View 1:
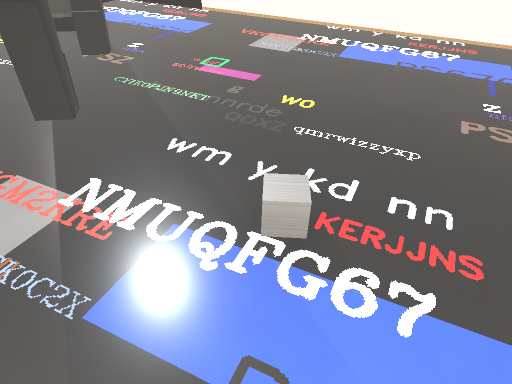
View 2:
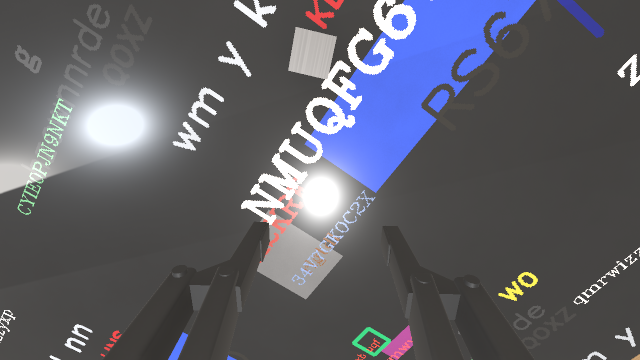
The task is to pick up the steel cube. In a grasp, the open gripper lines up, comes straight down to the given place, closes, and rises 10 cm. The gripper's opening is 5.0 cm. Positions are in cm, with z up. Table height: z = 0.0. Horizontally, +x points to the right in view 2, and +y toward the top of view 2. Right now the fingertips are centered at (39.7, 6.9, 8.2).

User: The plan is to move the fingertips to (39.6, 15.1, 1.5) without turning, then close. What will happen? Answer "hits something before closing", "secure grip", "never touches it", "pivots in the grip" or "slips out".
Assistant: secure grip

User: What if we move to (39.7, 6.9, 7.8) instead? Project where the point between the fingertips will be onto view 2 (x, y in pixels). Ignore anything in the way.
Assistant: (325, 229)

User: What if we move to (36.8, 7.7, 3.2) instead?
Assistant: (276, 180)

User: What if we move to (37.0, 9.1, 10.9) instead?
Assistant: (245, 218)

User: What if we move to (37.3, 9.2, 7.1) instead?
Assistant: (272, 176)

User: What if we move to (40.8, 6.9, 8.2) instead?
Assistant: (348, 234)

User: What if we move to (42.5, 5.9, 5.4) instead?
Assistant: (376, 226)

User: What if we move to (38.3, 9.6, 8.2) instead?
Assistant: (290, 176)
